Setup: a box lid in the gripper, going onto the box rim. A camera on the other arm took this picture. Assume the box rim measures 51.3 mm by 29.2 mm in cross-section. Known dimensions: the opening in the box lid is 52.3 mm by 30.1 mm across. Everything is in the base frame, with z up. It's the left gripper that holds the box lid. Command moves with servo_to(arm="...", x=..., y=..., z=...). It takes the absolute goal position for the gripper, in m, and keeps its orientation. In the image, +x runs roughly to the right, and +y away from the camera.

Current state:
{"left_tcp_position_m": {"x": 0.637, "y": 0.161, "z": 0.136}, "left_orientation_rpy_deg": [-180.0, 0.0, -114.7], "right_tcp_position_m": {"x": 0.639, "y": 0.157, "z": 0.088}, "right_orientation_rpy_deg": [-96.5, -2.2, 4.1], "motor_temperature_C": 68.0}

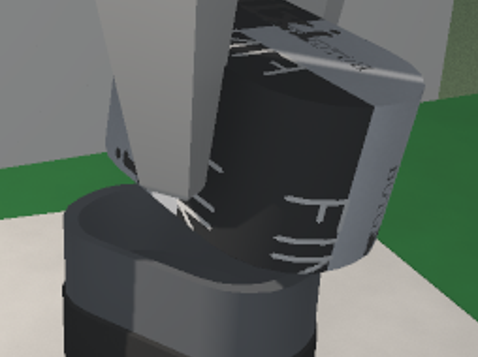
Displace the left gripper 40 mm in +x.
servo_to(arm="left", x=0.677, y=0.161, z=0.136)
